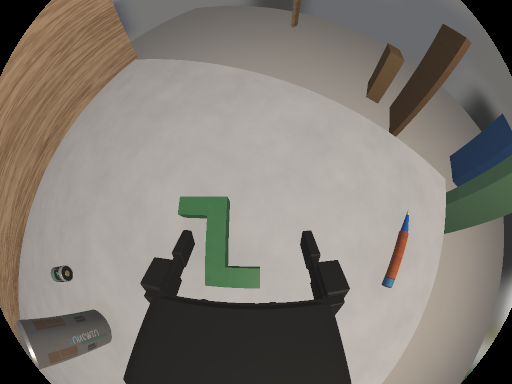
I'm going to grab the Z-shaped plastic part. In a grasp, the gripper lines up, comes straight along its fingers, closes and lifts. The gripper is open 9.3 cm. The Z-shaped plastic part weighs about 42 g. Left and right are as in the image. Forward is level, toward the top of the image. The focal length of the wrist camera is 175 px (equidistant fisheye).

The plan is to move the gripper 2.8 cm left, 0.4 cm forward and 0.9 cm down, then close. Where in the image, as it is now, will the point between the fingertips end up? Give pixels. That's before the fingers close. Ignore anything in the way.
(216, 234)

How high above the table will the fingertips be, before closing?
1.7 cm

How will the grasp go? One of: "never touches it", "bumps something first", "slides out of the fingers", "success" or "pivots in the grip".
success

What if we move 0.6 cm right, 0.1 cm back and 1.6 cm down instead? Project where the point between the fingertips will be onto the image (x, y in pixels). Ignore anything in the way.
(254, 241)
